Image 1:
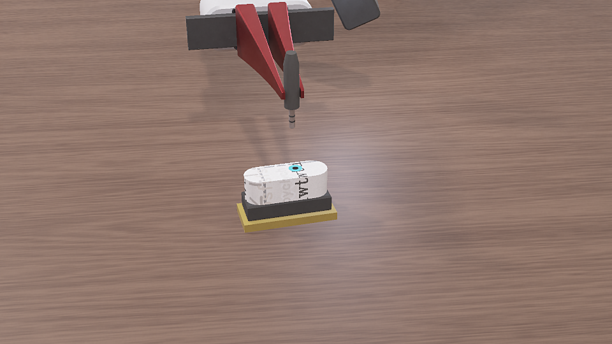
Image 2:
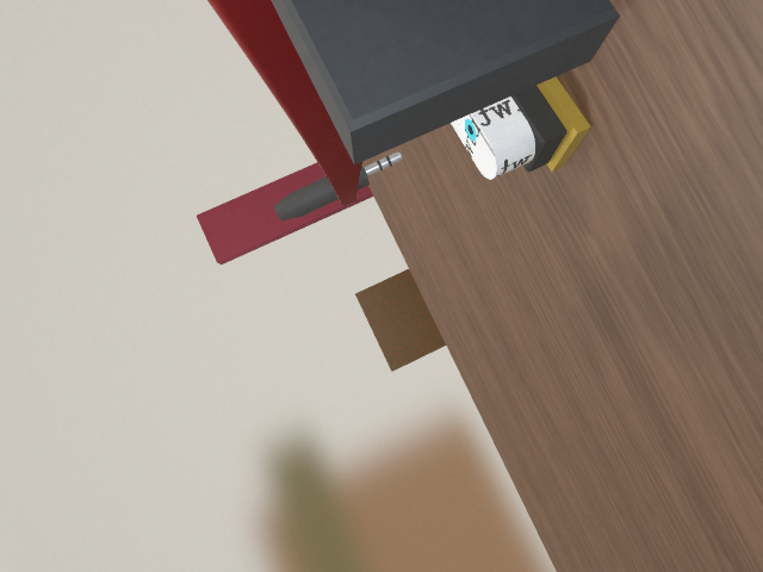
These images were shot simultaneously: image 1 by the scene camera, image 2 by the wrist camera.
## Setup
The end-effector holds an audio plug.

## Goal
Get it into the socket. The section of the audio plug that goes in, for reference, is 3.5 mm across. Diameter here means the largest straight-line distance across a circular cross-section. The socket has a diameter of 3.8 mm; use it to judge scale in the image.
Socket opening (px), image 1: [295, 168]
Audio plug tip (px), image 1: [292, 127]
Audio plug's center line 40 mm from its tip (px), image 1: [291, 64]
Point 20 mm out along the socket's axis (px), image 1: [295, 138]
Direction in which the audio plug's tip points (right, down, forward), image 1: [0.00, 0.83, 0.55]
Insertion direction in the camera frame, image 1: [0.00, 0.88, 0.48]
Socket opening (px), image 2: [470, 129]
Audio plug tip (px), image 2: [400, 155]
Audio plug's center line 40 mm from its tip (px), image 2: [296, 204]
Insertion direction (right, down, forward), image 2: [0.90, -0.42, 0.08]
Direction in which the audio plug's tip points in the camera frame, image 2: [0.90, -0.43, 0.00]
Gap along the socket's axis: 26.6 mm
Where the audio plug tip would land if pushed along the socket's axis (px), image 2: [468, 125]
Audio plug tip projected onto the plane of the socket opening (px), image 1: [292, 168]

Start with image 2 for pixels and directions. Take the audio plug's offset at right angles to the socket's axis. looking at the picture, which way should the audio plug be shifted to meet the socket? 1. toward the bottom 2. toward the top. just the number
1

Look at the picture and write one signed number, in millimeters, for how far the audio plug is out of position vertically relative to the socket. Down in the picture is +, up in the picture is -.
-1.6 mm

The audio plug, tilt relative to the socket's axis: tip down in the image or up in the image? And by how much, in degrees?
Up, 1.2 deg

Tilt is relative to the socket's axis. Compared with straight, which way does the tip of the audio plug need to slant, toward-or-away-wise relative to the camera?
Away from the camera

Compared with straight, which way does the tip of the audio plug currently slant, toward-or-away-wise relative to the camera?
Toward the camera
